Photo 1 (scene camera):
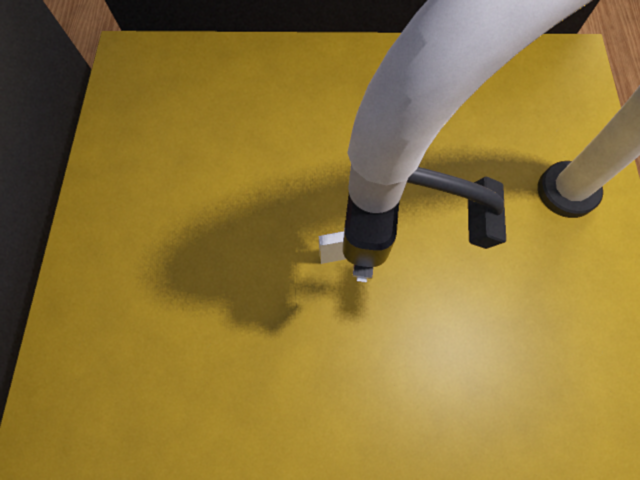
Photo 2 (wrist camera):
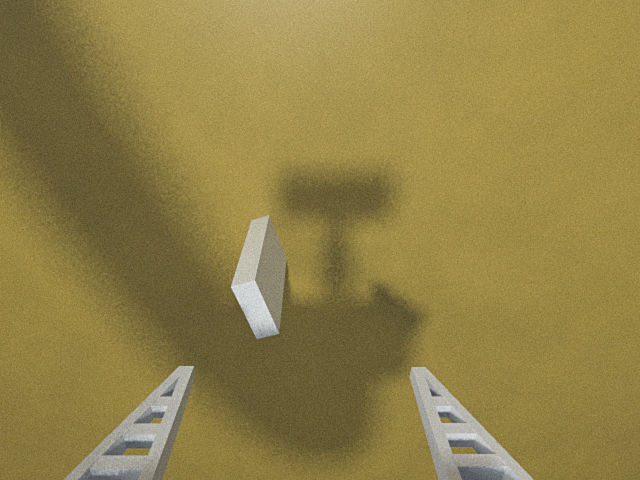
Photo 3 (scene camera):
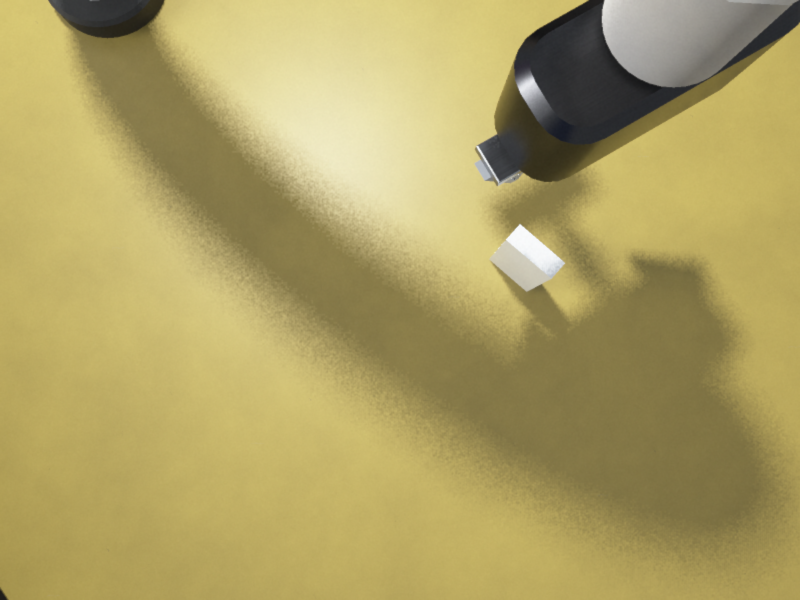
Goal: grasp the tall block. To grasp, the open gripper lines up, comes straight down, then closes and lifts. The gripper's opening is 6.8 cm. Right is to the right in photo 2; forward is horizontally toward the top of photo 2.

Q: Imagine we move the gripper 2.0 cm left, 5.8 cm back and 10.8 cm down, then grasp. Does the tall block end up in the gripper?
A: No
